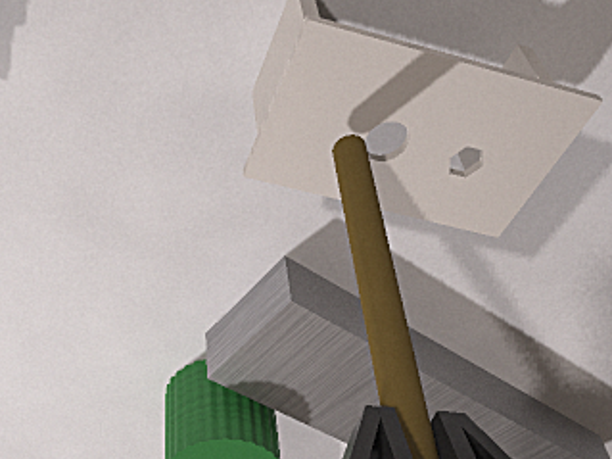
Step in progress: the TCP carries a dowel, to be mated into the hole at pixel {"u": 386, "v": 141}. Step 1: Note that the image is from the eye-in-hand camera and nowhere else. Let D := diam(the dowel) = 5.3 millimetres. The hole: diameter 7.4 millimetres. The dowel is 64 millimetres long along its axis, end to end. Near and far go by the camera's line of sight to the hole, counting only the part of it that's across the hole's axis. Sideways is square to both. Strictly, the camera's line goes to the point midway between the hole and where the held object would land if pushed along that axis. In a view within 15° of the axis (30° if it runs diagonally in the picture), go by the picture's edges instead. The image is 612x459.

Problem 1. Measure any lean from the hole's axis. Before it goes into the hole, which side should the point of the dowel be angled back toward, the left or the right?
It should be angled back toward the left.
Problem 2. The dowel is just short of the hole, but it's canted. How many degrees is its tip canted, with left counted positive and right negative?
-2.1°
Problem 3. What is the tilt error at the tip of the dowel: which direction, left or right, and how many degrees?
Right, 2.1°
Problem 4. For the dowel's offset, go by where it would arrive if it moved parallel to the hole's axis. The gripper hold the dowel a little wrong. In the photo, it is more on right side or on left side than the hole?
Left side
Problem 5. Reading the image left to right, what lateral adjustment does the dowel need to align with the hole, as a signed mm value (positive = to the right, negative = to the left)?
+5.9 mm
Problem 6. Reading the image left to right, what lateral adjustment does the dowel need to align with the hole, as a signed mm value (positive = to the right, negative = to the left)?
+5.9 mm
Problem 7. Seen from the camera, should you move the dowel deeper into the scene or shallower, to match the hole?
Deeper
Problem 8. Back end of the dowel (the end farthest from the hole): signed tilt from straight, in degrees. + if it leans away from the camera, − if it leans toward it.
4.6°
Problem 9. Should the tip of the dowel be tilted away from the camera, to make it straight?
Yes
